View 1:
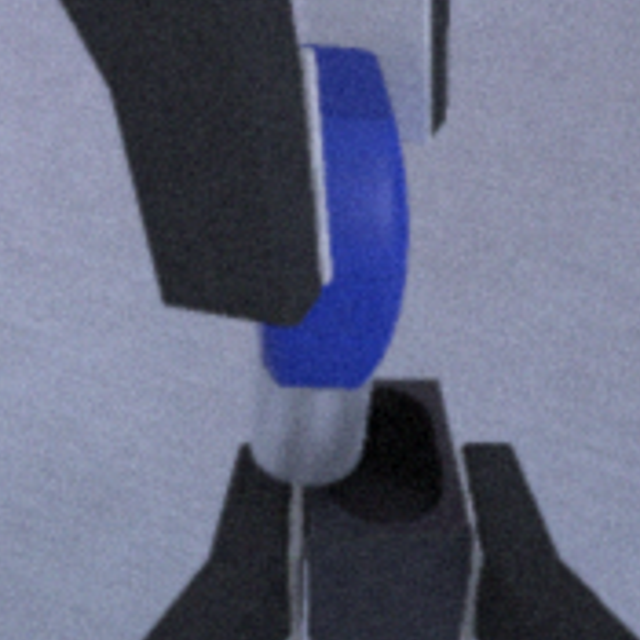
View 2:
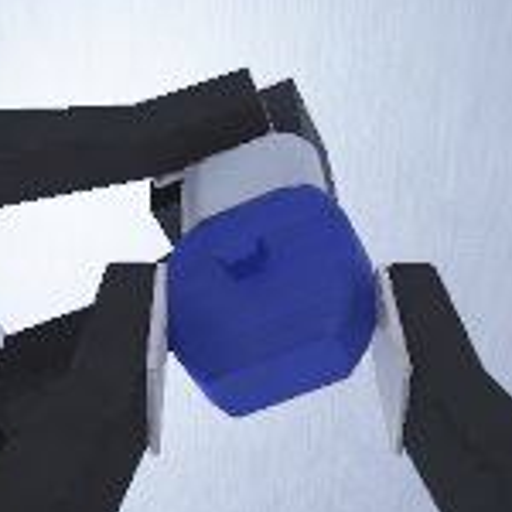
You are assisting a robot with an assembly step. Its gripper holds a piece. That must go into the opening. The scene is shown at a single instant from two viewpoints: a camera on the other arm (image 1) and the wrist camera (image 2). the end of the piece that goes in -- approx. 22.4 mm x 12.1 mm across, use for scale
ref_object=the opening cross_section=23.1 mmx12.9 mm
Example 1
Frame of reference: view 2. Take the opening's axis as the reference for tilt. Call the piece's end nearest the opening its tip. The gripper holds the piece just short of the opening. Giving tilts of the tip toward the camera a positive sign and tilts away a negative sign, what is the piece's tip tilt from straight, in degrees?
+5°
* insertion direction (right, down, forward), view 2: [-0.05, -0.52, 0.85]
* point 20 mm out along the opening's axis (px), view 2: [255, 302]
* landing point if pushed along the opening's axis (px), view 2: [248, 170]
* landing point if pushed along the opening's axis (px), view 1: [302, 429]
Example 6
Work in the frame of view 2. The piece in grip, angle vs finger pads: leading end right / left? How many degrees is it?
left, 4 degrees
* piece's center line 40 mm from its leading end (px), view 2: [280, 376]
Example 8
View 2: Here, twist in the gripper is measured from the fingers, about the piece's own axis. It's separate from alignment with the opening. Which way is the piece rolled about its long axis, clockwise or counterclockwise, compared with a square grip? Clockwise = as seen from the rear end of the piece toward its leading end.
counterclockwise
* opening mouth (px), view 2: [248, 219]
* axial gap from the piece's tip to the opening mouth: 1.3 mm
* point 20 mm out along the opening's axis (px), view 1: [389, 300]
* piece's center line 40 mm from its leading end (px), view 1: [341, 85]
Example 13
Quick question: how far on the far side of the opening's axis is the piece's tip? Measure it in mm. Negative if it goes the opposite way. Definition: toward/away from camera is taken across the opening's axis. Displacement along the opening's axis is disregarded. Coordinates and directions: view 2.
-9.5
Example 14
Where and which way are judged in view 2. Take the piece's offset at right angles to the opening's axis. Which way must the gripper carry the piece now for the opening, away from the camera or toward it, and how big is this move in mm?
Away from the camera, 9.5 mm.
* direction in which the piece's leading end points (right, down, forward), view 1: [-0.12, 0.82, 0.57]
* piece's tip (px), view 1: [302, 420]
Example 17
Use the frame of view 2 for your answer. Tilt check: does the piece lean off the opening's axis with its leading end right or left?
left
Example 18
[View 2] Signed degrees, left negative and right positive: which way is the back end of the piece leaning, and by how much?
+2°
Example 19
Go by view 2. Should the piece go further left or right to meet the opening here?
left
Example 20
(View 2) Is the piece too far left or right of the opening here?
right
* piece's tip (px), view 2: [249, 175]
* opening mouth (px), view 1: [381, 450]
